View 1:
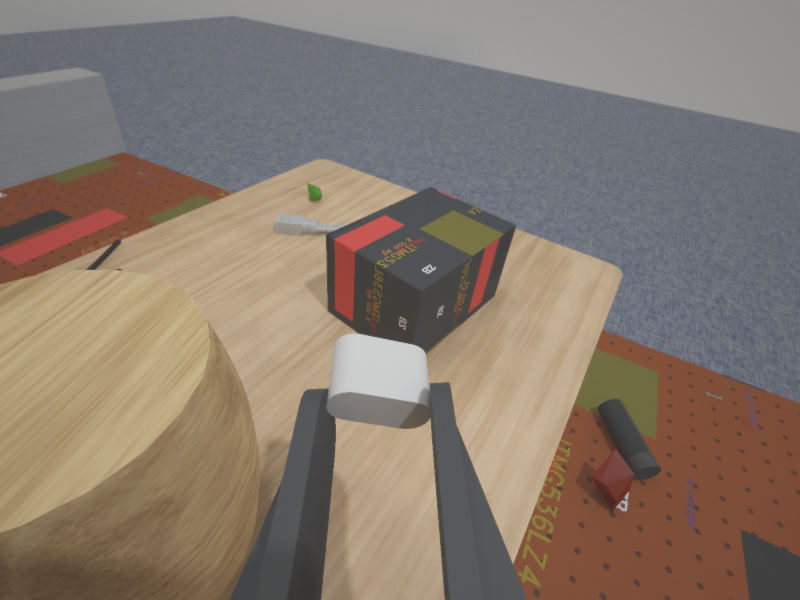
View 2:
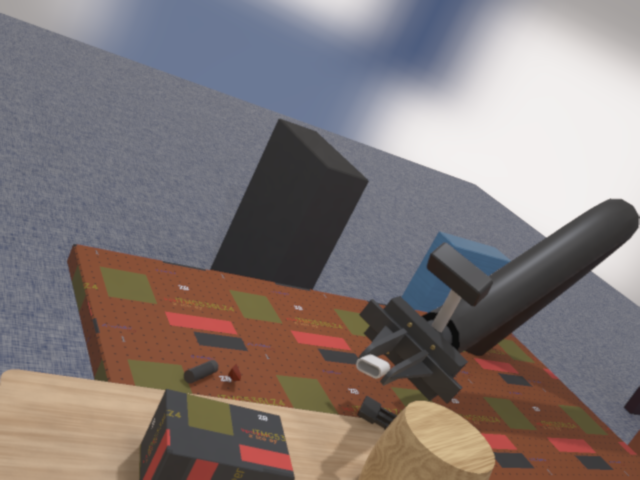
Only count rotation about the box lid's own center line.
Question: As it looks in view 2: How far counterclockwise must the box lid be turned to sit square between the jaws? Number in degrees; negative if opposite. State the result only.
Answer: -21
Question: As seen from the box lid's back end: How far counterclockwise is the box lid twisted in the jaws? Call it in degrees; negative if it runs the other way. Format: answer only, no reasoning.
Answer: -21
